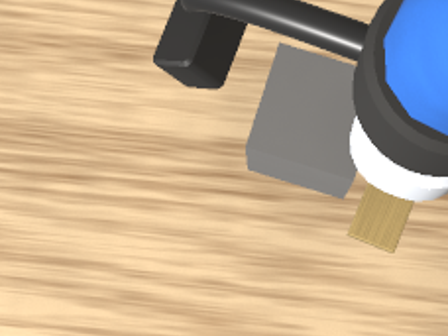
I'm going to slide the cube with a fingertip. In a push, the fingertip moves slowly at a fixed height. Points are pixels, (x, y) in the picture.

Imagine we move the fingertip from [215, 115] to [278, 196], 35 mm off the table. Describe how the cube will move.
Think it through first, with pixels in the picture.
In the picture, it goes mostly down.
The center of mass is at [313, 125].
The push's line passes left of the center of mass.
Pushing down, left of the center of mass, turns it counterclockwise.
Answer: It slides, and turns counterclockwise by about 40° (seen from above).
